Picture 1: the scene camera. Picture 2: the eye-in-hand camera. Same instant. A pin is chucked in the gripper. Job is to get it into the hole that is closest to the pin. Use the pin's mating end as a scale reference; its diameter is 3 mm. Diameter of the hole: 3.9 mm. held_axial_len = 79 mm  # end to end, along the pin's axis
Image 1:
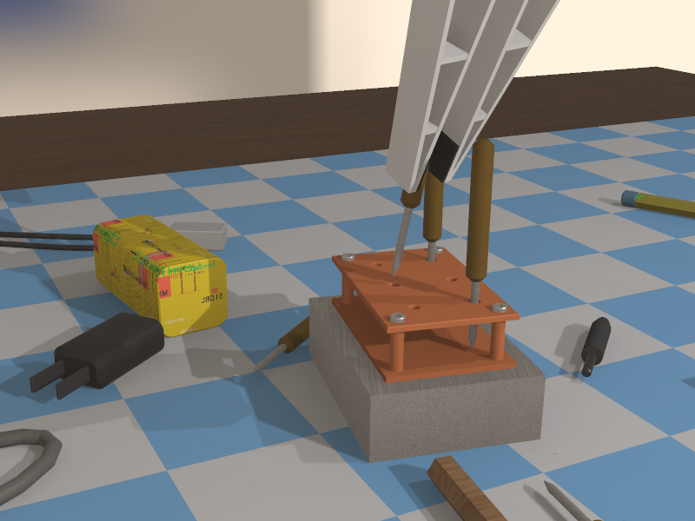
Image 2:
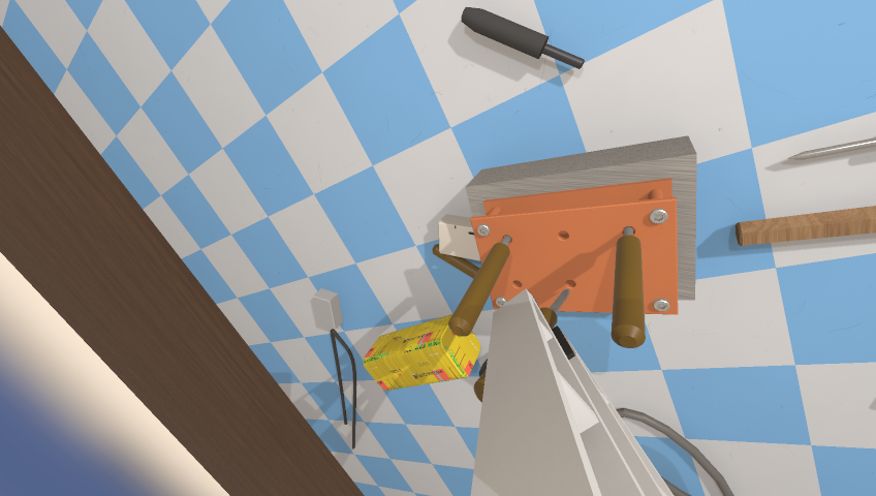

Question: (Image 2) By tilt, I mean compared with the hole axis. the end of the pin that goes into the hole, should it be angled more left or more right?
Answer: left
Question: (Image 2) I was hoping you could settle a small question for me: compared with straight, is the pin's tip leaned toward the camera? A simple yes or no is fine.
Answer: No
